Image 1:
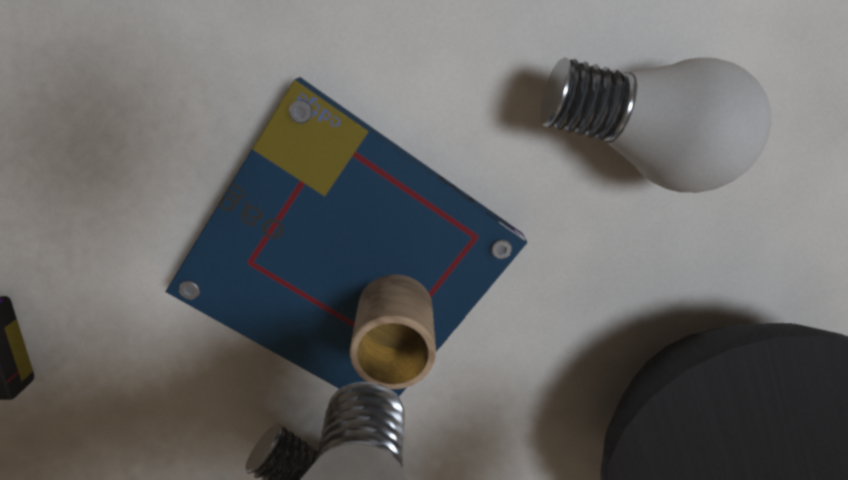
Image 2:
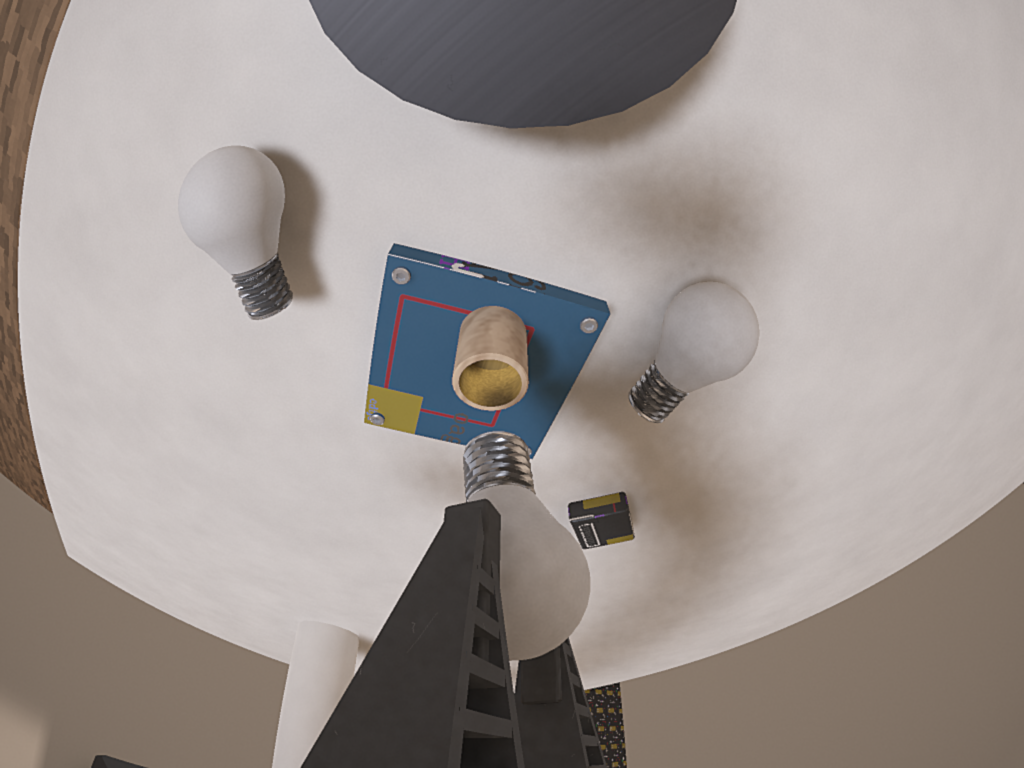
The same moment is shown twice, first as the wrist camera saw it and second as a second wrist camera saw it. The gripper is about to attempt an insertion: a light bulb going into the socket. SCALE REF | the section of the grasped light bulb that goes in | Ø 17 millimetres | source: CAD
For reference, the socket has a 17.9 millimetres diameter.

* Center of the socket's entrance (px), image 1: (392, 354)
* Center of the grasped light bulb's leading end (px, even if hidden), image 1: (366, 409)
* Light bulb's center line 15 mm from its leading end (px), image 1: (359, 467)
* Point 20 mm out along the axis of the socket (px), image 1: (390, 405)
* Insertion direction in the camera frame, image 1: [-0.03, -0.37, 0.93]
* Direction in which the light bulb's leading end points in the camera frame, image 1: [-0.01, -0.47, 0.88]
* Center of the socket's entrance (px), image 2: (490, 384)
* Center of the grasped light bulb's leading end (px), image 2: (495, 452)
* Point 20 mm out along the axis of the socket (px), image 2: (487, 437)
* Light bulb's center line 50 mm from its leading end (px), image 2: (519, 643)
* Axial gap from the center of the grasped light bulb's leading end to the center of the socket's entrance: 21 mm
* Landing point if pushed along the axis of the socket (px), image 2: (497, 396)
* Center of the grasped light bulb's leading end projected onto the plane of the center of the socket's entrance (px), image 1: (372, 355)
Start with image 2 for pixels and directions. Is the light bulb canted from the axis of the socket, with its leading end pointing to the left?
Yes
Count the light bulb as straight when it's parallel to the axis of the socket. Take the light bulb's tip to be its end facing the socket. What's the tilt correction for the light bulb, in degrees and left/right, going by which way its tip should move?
6° right
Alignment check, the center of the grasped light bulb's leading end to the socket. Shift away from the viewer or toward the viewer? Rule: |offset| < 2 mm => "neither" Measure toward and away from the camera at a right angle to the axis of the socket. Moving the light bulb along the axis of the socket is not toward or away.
Toward
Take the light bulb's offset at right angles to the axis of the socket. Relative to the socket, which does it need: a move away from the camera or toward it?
toward
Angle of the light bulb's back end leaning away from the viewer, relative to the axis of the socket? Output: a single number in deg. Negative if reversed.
-1
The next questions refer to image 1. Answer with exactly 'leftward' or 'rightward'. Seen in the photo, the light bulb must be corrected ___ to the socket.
rightward
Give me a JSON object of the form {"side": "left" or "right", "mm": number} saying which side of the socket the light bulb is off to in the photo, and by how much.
{"side": "left", "mm": 5}
